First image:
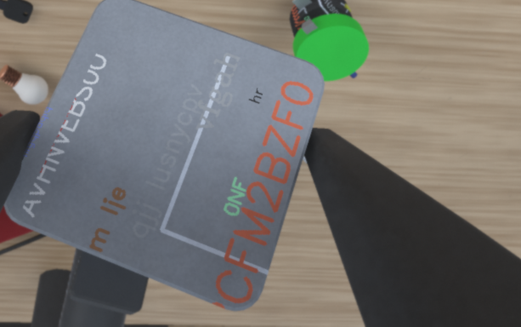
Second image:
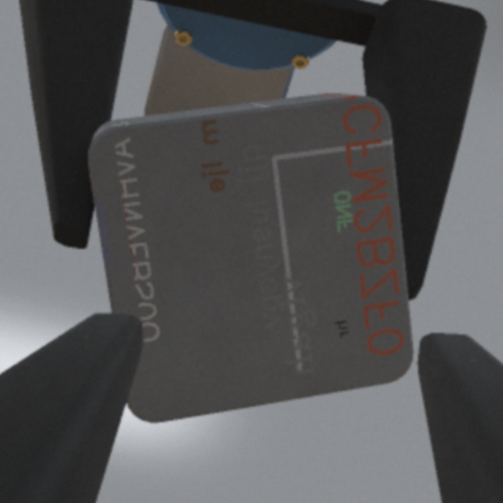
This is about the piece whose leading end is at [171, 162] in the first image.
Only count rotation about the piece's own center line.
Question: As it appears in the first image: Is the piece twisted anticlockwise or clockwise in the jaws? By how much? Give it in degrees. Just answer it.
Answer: Clockwise, 18 degrees
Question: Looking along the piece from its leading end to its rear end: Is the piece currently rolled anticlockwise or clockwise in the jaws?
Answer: Anticlockwise
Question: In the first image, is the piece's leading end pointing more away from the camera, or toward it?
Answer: Away
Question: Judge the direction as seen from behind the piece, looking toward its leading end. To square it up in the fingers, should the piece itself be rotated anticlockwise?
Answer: Yes
